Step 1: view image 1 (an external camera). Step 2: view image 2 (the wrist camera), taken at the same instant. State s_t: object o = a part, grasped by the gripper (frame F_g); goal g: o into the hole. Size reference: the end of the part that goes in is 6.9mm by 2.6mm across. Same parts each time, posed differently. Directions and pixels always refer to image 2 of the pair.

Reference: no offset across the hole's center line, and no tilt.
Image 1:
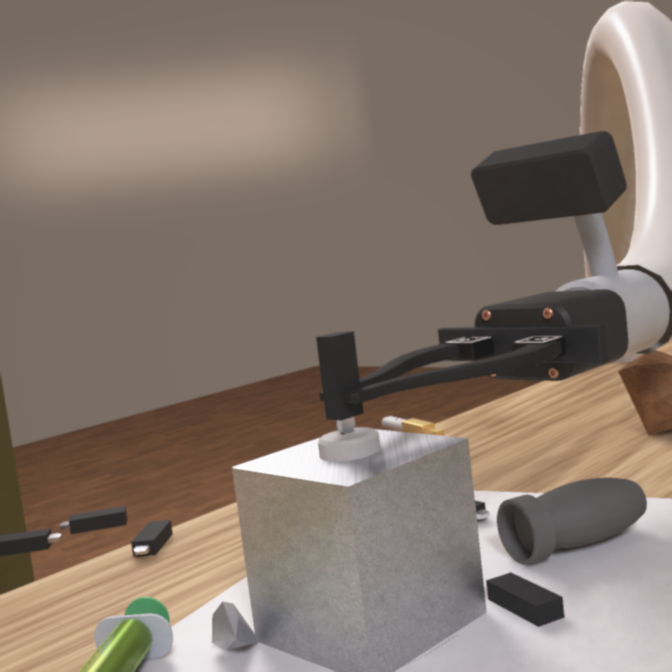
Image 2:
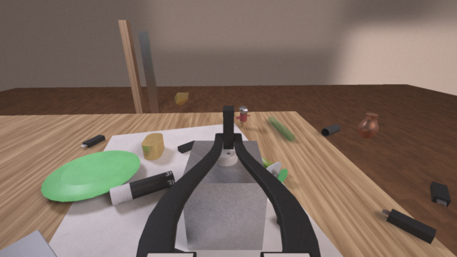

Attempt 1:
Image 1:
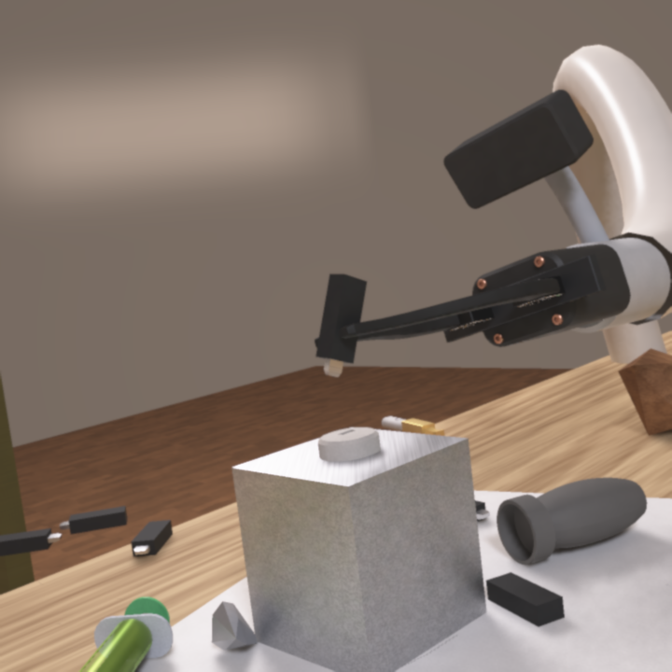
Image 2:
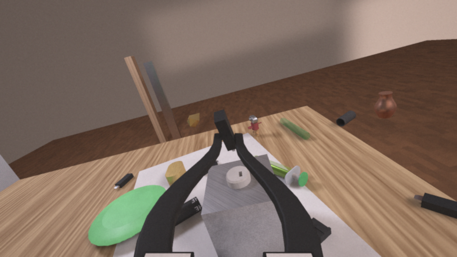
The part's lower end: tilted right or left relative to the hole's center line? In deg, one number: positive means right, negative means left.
6
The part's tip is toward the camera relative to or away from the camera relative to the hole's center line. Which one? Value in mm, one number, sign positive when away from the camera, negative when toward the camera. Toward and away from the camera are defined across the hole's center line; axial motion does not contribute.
4
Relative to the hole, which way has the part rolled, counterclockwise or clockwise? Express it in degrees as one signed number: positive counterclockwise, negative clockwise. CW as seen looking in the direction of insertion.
0
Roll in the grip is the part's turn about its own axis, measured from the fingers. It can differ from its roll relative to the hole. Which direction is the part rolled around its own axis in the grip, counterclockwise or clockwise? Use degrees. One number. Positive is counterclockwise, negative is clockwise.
5
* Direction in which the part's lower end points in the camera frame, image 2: [0.30, 0.70, 0.65]
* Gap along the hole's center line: 23 mm
